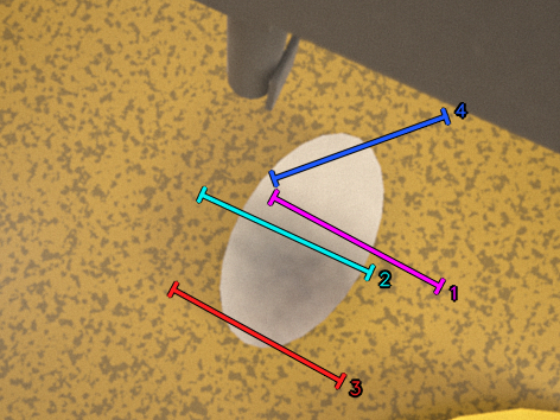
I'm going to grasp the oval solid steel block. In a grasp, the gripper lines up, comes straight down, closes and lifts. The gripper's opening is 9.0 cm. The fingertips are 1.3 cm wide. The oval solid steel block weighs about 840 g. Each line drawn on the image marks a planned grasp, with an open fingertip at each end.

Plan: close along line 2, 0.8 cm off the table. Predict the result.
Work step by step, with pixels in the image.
Open fingertips: (201, 194) and (369, 272)
Way in: clear.
The fingers overlap it by 1.2 cm from their tips.
Width at the pads: 6.1 cm
Once gripped, the pads press on it head-on.
Weight: about 840 g
Center of mass: (299, 240), 0.1 cm horizontally from the middle of where it's gripped
The pads can hold that.
Answer: It's held firmly, and lifts cleanly.
